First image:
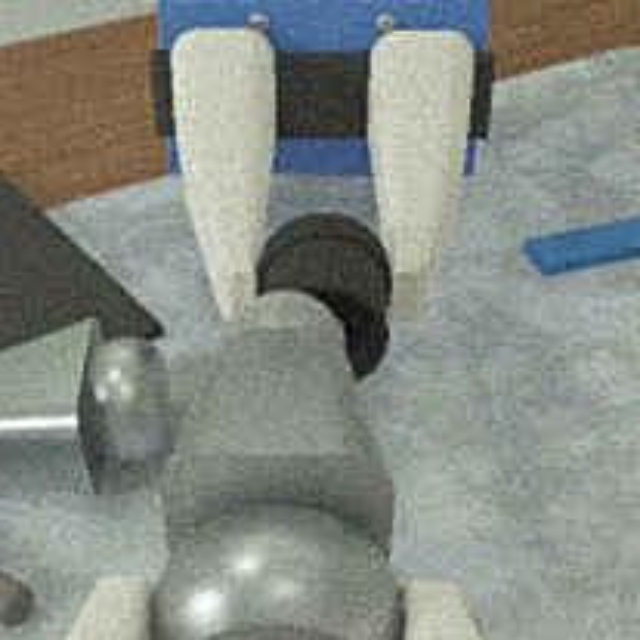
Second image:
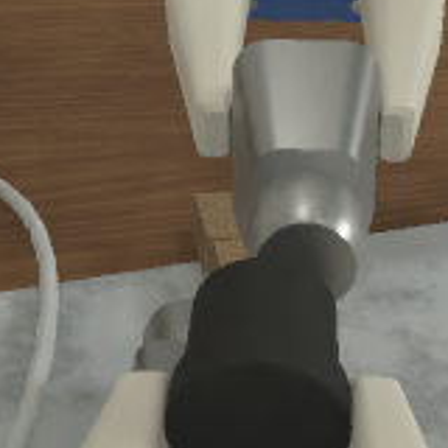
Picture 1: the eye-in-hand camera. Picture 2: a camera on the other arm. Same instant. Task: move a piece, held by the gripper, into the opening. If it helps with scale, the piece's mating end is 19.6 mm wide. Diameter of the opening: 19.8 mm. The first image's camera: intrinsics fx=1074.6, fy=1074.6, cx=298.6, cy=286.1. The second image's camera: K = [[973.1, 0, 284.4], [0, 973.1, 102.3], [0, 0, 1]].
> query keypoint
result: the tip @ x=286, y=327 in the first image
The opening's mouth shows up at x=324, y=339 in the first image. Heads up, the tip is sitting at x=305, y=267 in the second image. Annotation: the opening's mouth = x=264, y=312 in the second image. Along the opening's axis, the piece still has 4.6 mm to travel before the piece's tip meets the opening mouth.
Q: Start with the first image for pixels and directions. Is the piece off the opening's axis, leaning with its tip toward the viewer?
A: Yes
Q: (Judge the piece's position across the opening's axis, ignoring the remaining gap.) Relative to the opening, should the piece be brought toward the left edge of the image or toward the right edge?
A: It should be brought toward the right edge.
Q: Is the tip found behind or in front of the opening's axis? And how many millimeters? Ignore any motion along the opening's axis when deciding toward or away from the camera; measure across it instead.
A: In front, 5.3 mm
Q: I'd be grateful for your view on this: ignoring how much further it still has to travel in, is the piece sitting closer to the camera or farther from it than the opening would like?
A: closer
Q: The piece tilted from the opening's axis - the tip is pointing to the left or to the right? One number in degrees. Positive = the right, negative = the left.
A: 0
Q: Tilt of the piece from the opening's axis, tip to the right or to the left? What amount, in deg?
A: 0 degrees
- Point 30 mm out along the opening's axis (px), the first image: x=324, y=449
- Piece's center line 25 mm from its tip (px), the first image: x=283, y=438
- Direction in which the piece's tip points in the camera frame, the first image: [0.01, -0.64, 0.77]
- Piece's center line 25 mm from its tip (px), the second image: x=305, y=195
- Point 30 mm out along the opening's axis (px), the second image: x=270, y=199
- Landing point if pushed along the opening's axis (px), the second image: x=305, y=286
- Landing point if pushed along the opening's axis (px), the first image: x=287, y=312
